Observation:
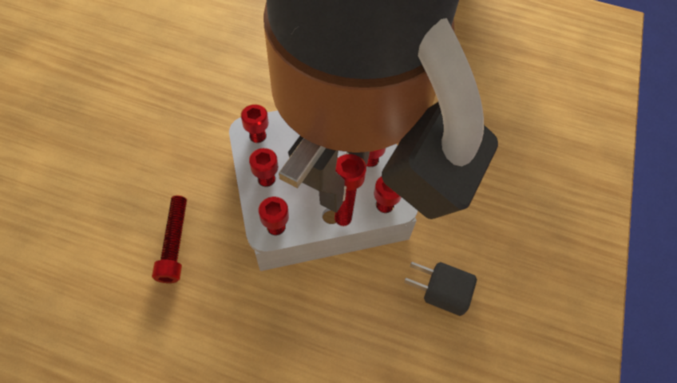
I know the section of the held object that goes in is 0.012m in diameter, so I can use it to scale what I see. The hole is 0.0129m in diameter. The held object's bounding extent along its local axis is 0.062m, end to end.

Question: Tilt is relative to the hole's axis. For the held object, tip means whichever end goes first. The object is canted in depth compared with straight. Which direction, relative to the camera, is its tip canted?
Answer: Toward the camera
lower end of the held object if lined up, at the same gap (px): [331, 212]
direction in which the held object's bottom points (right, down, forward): [-0.05, 0.52, 0.86]
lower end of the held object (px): [343, 218]
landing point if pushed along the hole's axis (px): [342, 222]
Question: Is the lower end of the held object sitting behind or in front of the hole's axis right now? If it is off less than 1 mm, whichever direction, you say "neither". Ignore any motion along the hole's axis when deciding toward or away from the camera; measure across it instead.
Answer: in front
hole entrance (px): [331, 215]
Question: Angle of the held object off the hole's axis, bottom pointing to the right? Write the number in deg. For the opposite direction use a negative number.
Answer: -1
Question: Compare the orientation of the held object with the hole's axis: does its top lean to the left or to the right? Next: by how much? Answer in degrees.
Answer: right, 1 degree
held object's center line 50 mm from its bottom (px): [348, 178]
